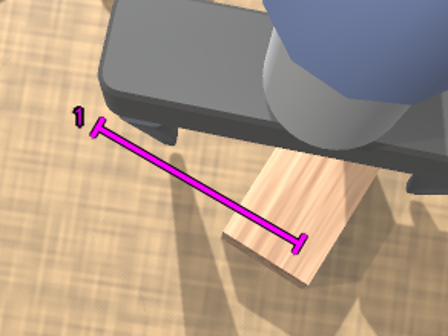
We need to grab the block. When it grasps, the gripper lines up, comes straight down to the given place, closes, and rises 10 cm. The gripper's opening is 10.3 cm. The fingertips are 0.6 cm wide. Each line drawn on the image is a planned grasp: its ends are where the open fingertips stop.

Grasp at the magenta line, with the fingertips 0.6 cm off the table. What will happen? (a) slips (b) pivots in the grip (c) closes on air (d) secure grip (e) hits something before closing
e
